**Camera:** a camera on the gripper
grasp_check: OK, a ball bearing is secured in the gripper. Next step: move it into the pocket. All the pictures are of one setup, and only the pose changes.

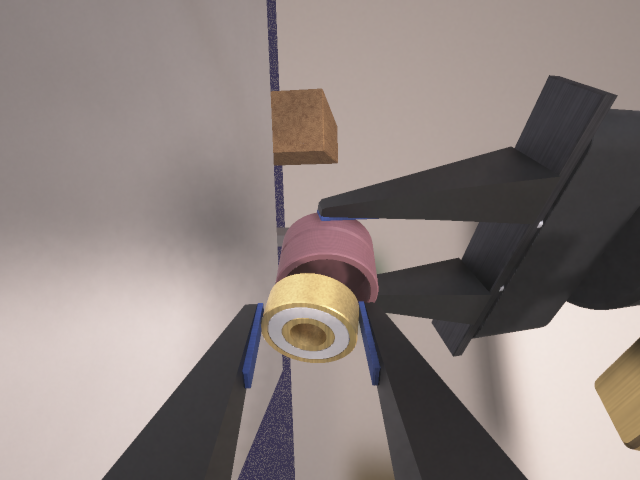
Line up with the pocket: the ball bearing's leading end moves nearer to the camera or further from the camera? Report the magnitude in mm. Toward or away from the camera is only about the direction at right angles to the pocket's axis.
2 mm further
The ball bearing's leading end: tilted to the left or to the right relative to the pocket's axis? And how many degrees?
6 degrees right

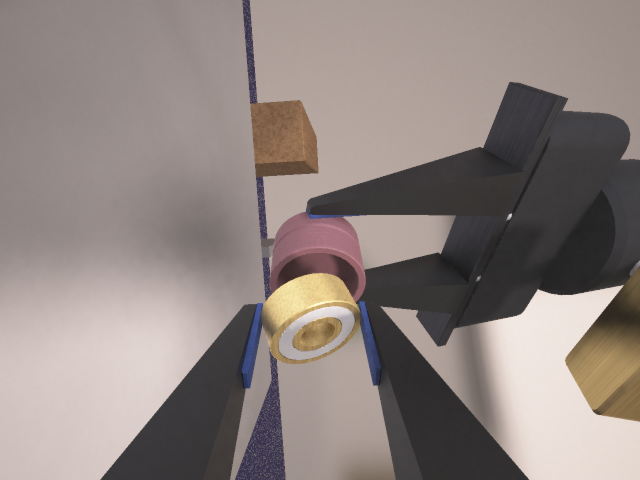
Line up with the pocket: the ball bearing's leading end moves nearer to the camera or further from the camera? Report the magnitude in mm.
6 mm further
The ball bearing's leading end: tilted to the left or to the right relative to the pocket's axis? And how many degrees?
20 degrees left

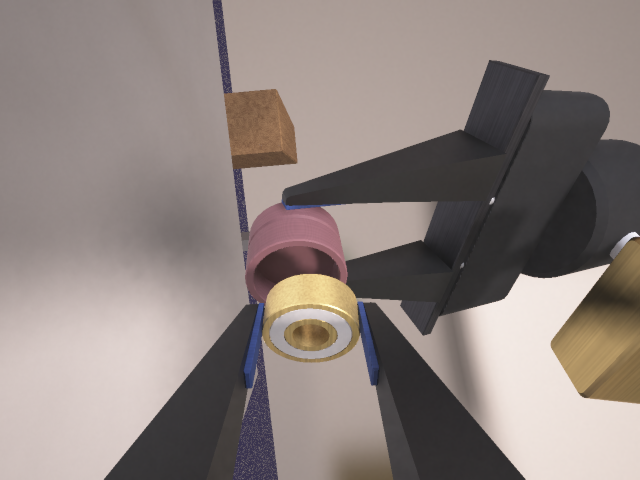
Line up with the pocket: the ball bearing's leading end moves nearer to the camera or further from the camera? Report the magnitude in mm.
0 mm
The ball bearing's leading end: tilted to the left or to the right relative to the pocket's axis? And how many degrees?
5 degrees right

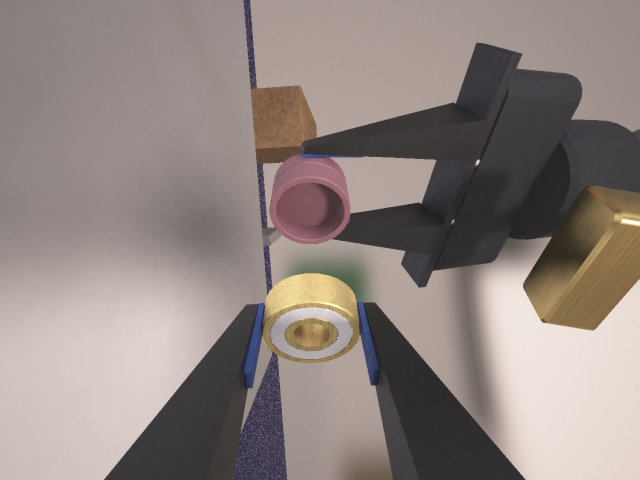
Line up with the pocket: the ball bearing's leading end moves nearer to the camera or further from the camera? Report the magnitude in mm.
0 mm
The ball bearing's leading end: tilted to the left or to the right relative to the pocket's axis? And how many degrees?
0 degrees

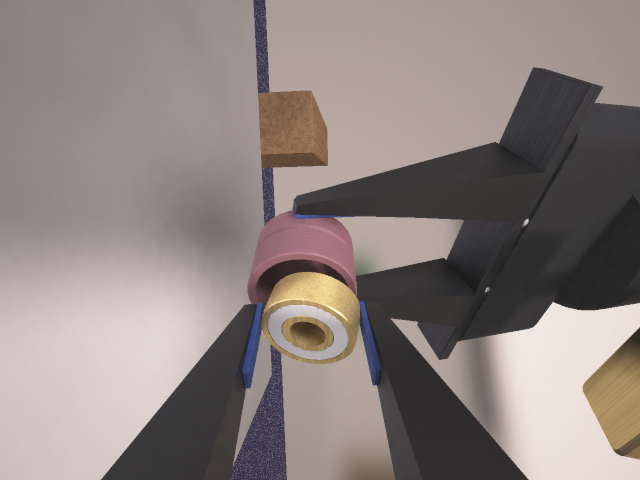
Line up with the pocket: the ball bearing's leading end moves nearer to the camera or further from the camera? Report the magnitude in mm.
2 mm nearer
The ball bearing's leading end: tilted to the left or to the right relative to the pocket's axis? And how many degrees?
11 degrees right

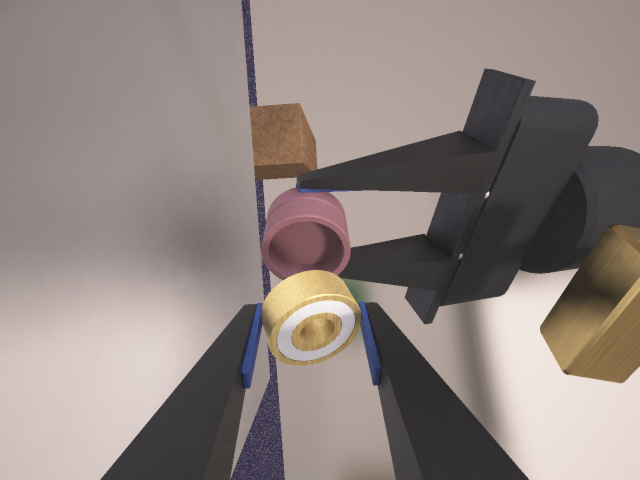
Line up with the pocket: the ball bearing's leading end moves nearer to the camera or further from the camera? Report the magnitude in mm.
3 mm further
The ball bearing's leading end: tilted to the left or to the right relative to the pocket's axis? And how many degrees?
17 degrees left
